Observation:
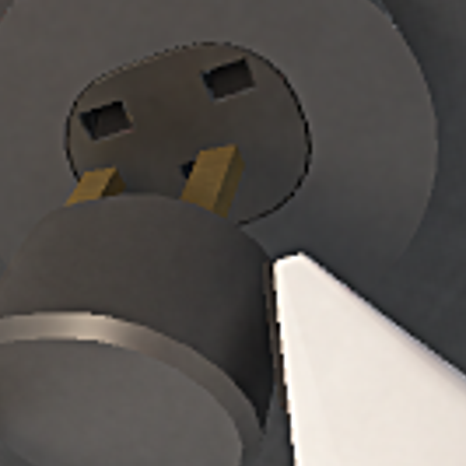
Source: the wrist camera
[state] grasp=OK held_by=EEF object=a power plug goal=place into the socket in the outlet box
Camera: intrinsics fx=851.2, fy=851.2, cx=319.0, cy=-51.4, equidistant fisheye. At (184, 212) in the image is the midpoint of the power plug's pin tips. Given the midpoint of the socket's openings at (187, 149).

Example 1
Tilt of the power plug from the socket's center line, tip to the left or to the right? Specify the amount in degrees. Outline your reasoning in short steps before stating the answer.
Tip at (184, 212)
30 mm back along its center line: (133, 337)
If it were straight, that would be at (181, 325)
The difference has a component of 47.6 px to the left
At about 7.08 px/mm, that's 47.6 / 7.08 = 6.7 mm
Its back end leans asin(6.7 / 30) = 13° that way, so its tip points to the right
=> 13° right
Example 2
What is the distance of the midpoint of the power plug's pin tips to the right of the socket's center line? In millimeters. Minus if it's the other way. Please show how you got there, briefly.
Tip at (184, 212), socket at (187, 149)
Gap along the axis ≈ 4.9 mm
Pushed straight in, it lands at (185, 197)
Its miss has a component of 0.7 px to the left
Scale that way ≈ 5.8 px/mm
Offset = 0.7 / 5.8 = 0.1 mm
=> -0.1
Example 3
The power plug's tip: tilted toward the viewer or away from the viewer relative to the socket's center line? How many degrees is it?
7° toward
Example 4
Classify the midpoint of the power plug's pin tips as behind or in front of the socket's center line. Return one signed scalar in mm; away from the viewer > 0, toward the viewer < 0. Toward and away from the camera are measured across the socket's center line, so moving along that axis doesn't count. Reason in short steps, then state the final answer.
Tip at (184, 212), socket at (187, 149)
Gap along the axis ≈ 4.9 mm
Pushed straight in, it lands at (185, 197)
Its miss has a component of 47.9 px away from the viewer
Scale that way ≈ 4.97 px/mm
Offset = 47.9 / 4.97 = 9.6 mm
=> 9.6
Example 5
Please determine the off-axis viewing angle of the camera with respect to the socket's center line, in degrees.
29
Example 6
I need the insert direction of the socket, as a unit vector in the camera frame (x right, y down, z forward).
[-0.12, -0.26, 0.96]
